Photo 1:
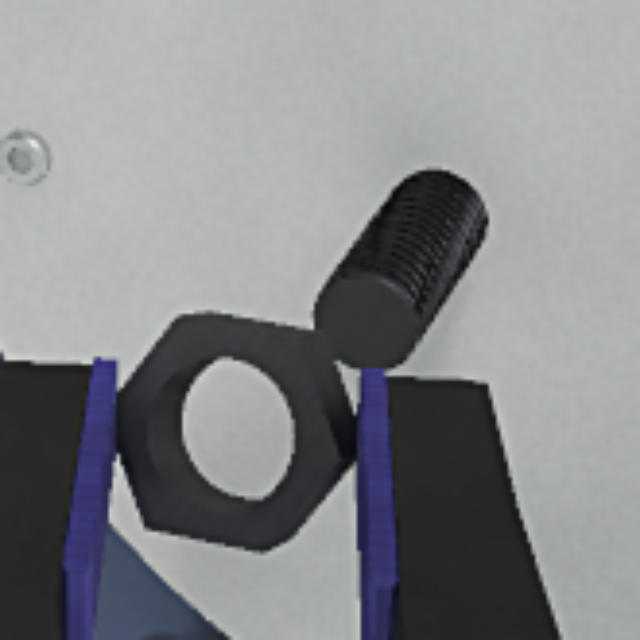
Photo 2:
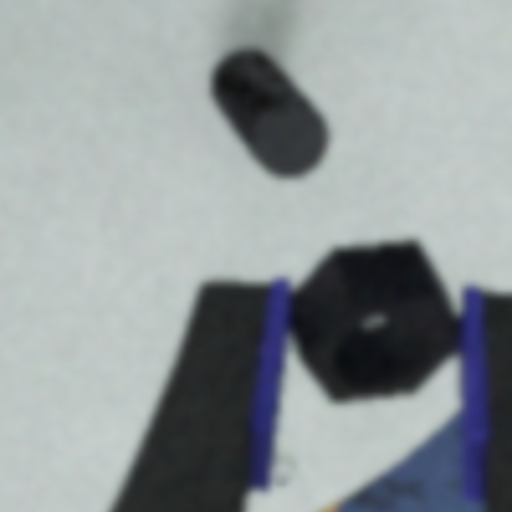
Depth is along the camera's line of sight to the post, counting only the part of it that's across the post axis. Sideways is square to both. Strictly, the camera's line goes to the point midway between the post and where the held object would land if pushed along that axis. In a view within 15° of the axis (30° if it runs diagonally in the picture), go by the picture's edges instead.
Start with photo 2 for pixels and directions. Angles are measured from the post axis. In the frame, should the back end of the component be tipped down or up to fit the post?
up
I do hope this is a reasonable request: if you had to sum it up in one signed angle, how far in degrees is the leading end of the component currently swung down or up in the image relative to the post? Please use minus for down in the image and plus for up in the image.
+24°
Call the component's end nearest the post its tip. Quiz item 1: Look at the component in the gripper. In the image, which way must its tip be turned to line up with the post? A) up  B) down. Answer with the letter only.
B
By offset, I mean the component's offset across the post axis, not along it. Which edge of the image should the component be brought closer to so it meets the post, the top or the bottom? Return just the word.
top
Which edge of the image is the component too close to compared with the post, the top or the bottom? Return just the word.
bottom
